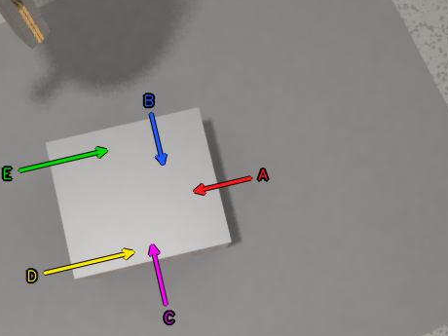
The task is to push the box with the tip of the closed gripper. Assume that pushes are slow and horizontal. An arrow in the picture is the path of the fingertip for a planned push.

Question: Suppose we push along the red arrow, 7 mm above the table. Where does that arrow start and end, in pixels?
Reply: From (250, 178) to (195, 191)

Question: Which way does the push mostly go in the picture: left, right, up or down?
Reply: left

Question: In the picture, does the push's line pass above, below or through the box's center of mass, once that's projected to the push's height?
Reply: Through it

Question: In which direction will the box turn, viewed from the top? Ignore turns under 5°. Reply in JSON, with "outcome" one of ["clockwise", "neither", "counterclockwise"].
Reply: {"outcome": "neither"}
